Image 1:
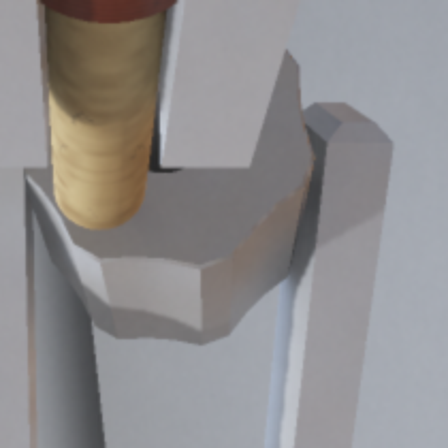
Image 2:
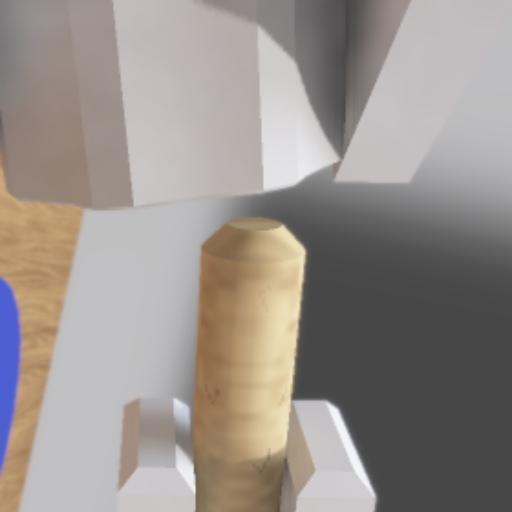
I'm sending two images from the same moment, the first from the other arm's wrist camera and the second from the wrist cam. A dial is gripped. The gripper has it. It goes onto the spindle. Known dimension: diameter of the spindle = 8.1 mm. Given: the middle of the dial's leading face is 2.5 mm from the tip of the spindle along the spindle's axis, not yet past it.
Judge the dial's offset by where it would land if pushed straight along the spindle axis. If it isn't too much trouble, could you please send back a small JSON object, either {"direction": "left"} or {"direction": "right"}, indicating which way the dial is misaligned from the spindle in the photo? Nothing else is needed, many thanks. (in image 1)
{"direction": "right"}
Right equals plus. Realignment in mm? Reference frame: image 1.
-5.4 mm
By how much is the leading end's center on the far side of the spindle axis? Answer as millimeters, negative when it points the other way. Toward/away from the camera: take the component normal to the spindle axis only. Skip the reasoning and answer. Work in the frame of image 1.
8.5
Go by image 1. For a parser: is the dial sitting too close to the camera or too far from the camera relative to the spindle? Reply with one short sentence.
It is too far from the camera.
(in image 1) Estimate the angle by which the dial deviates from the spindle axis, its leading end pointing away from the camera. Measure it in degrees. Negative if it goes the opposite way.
-1
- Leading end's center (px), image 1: (164, 132)
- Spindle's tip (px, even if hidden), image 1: (99, 197)
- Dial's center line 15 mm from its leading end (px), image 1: (170, 206)
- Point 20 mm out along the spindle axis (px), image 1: (96, 285)
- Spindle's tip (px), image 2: (254, 223)
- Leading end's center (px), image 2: (173, 170)
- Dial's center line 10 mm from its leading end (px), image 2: (162, 42)
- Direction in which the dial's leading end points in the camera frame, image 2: [0.11, 0.89, 0.44]
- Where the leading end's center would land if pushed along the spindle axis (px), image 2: (172, 200)
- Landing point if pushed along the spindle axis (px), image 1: (166, 117)
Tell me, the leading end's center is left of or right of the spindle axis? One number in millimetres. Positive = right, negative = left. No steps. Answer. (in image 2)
-6.7
